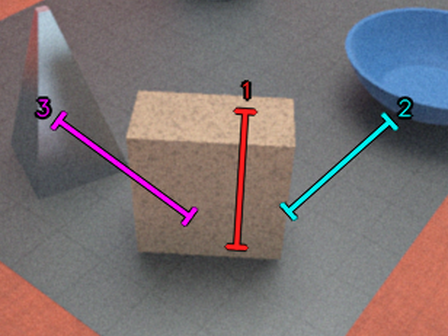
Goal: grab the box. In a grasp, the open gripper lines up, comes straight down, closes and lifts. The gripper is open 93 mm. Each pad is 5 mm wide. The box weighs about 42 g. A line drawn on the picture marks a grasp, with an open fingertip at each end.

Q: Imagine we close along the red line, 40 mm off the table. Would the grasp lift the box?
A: Yes
